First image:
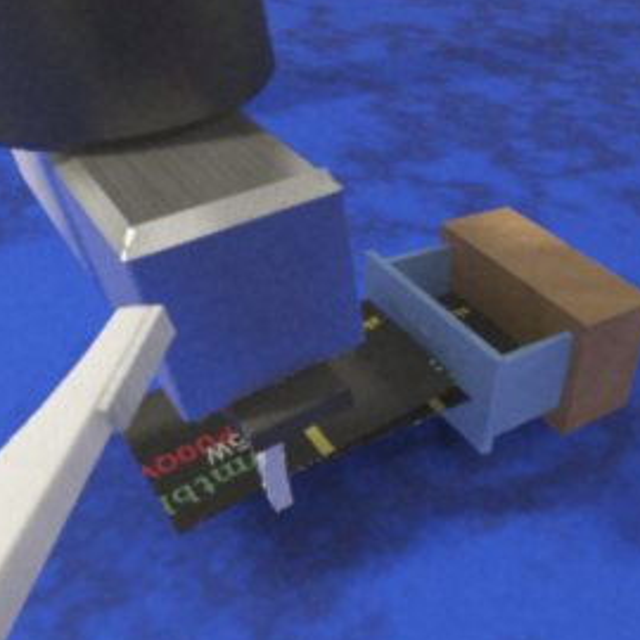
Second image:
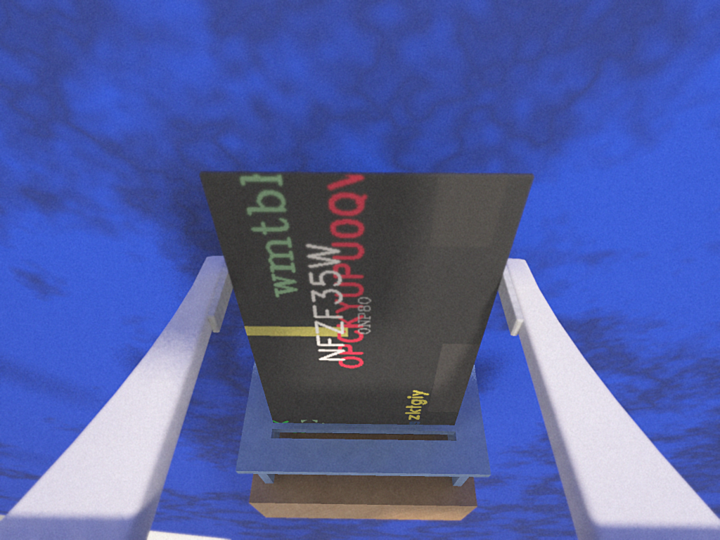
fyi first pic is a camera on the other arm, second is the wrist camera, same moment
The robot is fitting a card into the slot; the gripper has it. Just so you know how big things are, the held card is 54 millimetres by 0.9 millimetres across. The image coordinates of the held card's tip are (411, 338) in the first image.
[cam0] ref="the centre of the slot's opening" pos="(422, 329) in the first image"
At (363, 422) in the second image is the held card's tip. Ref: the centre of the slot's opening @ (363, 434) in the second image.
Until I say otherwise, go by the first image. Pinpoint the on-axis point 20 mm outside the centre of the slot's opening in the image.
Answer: (369, 346)
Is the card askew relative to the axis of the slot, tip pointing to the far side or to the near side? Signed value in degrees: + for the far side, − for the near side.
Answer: -6
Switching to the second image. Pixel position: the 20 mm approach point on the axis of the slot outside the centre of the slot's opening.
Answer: (363, 412)
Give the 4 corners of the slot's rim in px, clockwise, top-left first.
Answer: (272, 428), (455, 431), (456, 440), (271, 438)
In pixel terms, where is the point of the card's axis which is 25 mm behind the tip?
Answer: (364, 377)
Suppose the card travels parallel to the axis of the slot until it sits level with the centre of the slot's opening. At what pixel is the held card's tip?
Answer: (363, 427)
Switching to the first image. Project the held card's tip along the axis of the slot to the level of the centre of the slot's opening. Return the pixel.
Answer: (422, 334)
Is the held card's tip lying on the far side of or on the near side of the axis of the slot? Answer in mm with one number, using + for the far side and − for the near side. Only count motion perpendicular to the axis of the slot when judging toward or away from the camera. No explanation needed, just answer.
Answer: 1.5
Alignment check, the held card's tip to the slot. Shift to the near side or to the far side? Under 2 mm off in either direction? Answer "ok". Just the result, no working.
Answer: ok
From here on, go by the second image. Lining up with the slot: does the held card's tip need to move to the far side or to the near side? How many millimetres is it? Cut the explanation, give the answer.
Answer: 2.3 mm to the near side
